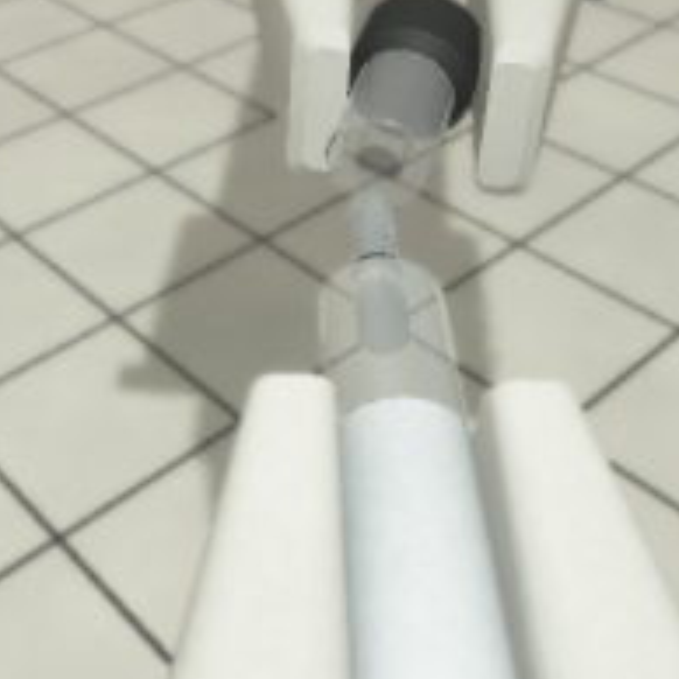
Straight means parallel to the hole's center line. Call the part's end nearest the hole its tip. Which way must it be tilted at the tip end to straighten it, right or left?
right

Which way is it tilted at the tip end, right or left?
left

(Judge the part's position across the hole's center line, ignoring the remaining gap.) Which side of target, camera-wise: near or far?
Near.

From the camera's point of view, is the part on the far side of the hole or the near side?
The near side

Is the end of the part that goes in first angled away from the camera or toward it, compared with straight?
away

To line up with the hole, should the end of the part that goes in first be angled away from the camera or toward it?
toward
